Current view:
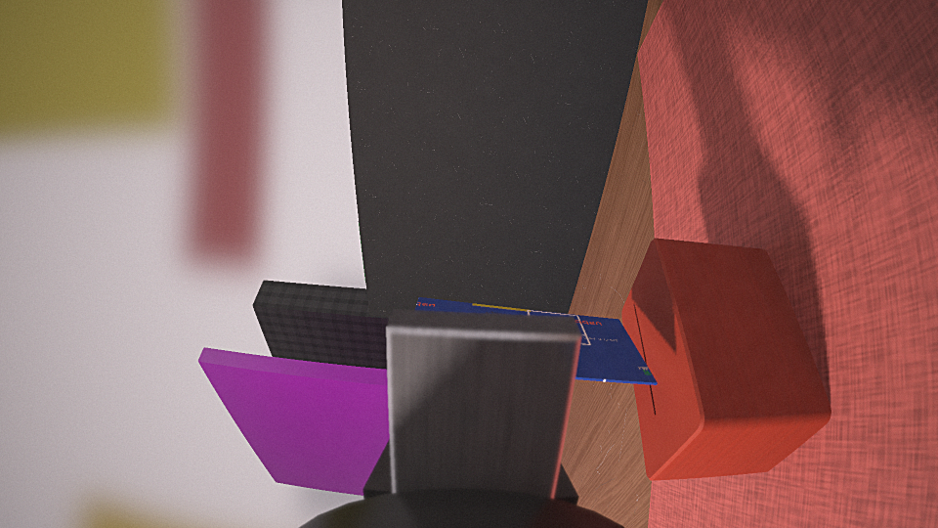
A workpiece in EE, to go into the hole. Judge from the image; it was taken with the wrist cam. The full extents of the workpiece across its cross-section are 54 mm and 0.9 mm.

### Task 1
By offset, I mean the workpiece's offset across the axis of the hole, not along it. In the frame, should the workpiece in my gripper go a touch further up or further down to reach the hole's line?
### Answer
down
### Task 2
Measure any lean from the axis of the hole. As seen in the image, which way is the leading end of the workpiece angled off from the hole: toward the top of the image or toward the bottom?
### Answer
bottom
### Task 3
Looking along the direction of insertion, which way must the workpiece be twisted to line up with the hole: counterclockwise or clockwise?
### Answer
clockwise
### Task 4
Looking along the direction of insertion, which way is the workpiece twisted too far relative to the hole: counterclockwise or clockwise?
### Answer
counterclockwise
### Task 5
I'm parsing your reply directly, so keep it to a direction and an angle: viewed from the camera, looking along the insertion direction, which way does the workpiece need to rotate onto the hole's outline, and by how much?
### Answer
clockwise 28°
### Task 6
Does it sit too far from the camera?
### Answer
No.
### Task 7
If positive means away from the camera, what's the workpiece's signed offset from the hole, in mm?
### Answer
-9 mm
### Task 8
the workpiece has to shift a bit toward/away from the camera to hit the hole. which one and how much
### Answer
away, 9 mm
